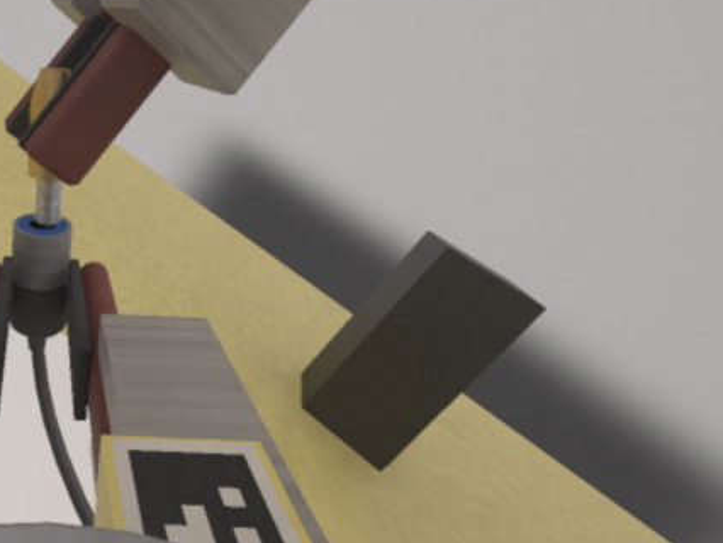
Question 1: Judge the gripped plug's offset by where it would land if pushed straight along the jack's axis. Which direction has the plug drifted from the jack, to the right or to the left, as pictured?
It has drifted to the right.
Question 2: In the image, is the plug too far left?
No
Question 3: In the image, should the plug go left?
Yes
